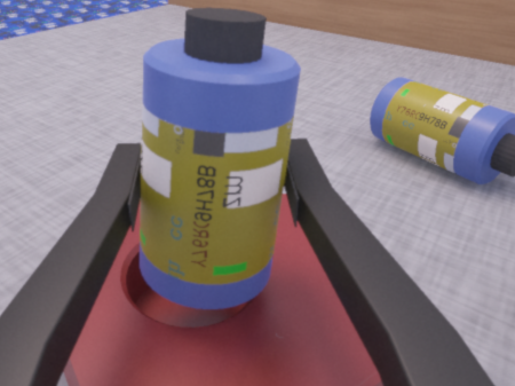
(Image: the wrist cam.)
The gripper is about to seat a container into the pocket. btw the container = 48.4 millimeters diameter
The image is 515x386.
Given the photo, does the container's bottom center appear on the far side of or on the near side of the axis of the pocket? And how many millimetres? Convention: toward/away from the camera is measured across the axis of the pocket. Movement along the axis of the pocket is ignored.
near side, 6.7 mm

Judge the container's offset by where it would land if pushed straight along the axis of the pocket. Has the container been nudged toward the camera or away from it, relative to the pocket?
Toward it

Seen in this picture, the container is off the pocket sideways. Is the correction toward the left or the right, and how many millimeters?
Toward the left, 5.2 mm

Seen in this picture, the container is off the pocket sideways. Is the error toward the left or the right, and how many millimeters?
Toward the right, 5.2 mm

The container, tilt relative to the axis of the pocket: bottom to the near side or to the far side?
near side

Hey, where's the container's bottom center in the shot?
[205, 264]

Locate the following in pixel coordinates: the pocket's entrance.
[191, 269]

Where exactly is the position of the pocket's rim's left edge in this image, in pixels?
[126, 269]

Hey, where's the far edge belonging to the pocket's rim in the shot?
[192, 228]

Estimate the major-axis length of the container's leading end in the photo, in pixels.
120 px

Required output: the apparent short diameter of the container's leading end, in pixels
80 px

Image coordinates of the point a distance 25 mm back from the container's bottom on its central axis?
[209, 206]

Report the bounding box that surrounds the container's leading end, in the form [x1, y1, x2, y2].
[145, 228, 264, 309]

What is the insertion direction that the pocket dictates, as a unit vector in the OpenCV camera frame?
[-0.02, 0.91, 0.41]

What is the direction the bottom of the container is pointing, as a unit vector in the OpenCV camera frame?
[-0.07, 0.93, 0.37]

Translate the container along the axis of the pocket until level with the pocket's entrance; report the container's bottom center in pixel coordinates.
[204, 282]

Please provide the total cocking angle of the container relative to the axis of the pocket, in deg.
4°
